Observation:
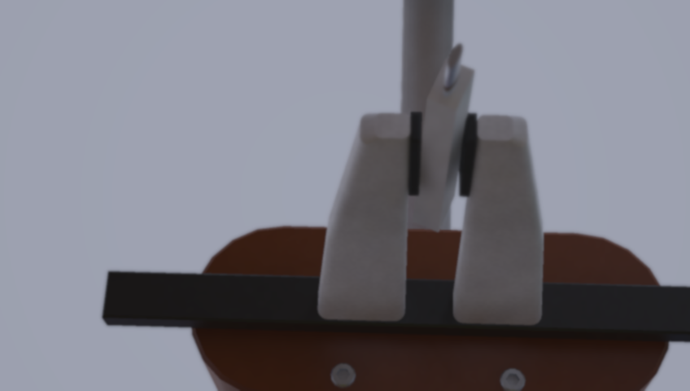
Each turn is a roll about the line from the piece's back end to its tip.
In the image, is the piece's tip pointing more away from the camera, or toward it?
toward
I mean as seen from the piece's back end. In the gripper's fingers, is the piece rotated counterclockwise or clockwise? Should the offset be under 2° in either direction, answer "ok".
counterclockwise
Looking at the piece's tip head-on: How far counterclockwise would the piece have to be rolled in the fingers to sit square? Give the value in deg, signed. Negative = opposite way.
22
